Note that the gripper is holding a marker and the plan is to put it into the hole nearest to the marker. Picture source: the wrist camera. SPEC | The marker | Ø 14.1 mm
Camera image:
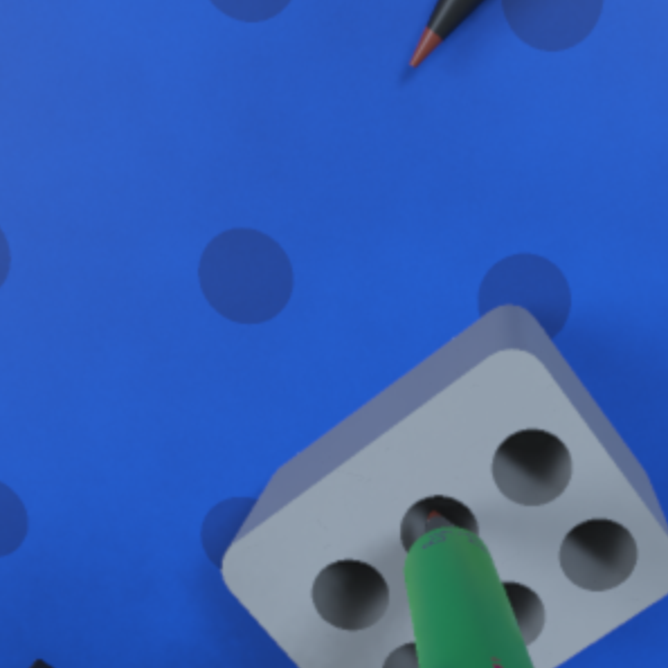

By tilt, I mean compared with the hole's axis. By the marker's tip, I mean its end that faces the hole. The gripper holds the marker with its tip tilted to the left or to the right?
The tip is tilted to the left.

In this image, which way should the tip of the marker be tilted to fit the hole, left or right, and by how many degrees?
Right, 7 degrees

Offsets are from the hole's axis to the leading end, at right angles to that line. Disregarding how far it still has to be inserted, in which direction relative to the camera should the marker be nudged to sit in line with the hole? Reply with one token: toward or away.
away

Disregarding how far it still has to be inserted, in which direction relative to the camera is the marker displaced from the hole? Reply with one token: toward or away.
toward

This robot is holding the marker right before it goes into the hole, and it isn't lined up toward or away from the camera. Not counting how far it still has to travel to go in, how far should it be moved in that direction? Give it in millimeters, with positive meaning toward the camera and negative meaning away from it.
-4 mm

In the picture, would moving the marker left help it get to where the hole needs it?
No

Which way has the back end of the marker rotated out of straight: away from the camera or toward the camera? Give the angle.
Toward the camera, 3°
